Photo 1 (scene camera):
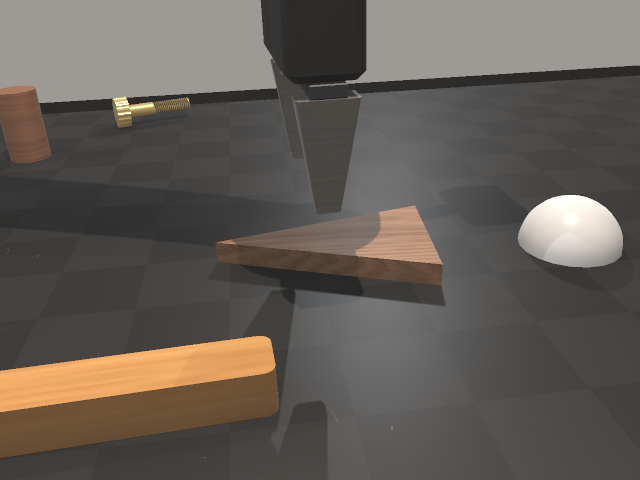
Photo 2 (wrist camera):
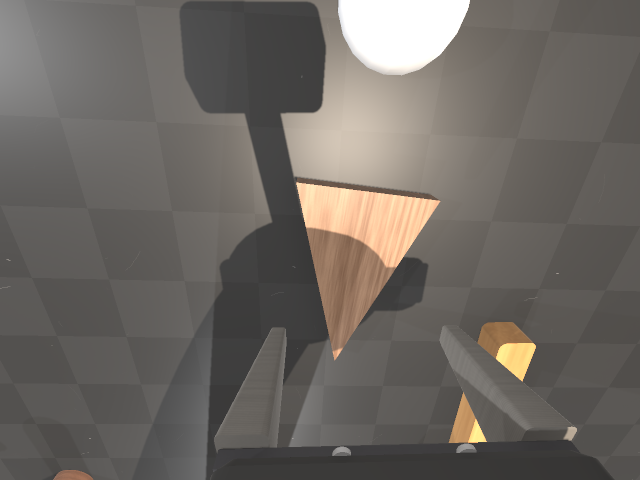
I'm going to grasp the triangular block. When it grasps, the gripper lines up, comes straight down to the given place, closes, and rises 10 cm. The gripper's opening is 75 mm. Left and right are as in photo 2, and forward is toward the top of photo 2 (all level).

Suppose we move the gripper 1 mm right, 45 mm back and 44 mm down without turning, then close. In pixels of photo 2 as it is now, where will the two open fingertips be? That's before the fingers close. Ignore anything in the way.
(296, 340) and (404, 338)

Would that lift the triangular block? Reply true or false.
true

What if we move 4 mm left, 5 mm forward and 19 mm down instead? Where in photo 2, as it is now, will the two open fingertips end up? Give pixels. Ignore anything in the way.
(281, 303) and (420, 301)
